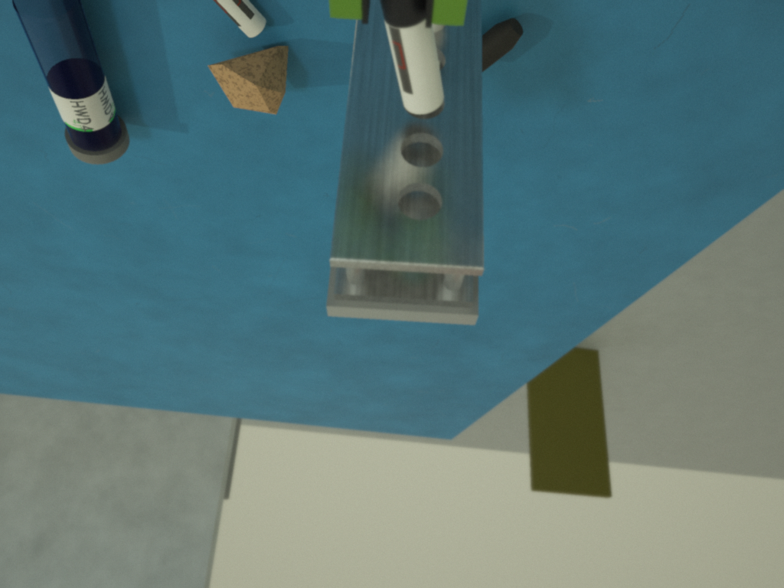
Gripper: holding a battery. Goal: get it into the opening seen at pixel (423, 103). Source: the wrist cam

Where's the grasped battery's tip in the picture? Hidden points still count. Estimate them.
(423, 100)
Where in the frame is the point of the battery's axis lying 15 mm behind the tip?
(414, 53)
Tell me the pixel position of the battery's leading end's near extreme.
(422, 114)
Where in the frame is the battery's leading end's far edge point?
(425, 86)
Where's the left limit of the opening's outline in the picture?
(403, 101)
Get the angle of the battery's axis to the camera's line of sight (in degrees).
48
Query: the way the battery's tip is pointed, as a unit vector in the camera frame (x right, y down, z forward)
[0.19, 0.50, 0.84]
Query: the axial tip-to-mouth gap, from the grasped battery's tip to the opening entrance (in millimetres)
7.2
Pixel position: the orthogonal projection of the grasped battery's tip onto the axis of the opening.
(425, 83)
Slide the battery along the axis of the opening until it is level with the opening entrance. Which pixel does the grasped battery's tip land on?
(421, 119)
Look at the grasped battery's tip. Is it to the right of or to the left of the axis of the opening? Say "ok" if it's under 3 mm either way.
ok
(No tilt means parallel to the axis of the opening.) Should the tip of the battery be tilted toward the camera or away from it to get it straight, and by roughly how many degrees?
Away from the camera, 4°
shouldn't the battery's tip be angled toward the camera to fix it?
no
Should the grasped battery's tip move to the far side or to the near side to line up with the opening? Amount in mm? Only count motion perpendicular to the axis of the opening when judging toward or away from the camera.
5.9 mm to the far side
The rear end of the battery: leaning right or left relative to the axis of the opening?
Left
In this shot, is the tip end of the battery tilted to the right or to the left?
It's tilted to the right.
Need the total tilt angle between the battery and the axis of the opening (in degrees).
13
